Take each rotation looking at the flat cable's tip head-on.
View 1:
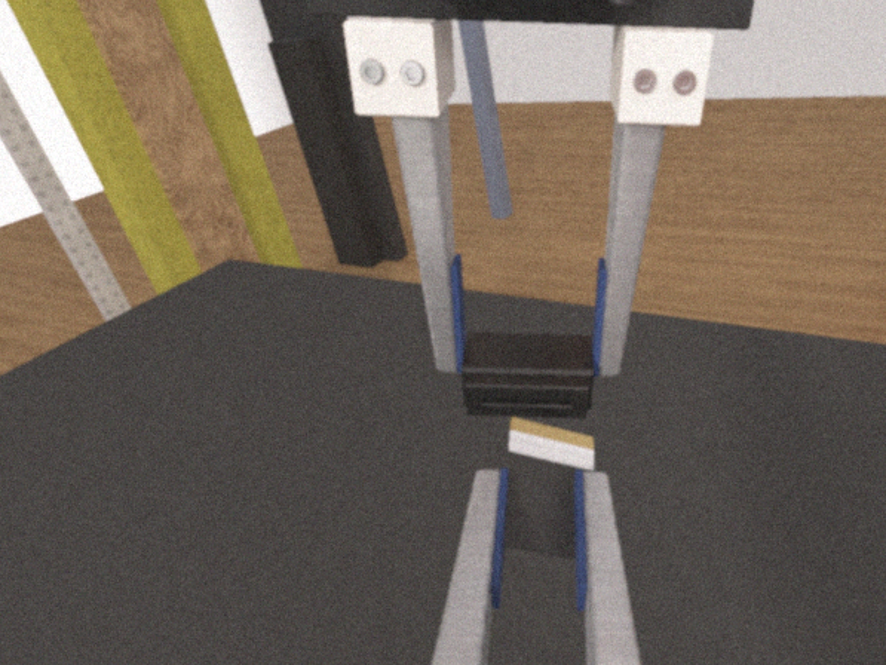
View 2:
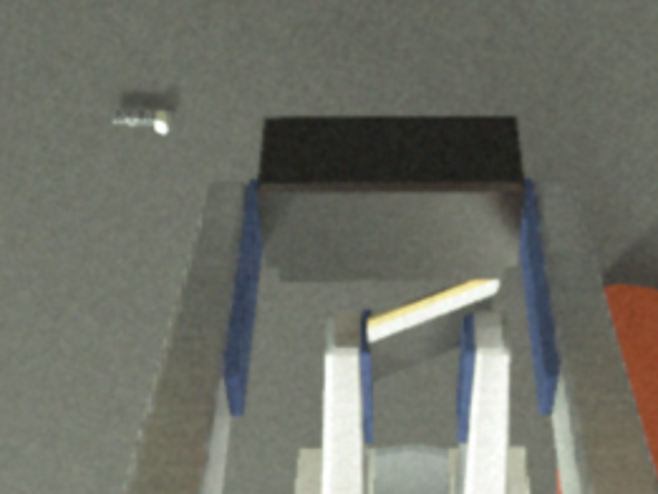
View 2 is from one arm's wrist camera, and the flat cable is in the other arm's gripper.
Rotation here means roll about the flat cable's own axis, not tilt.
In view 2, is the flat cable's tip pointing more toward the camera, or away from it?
toward
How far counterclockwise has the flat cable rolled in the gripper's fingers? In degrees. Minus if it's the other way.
22
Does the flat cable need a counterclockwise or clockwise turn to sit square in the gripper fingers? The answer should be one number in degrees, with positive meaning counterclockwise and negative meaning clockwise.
-22
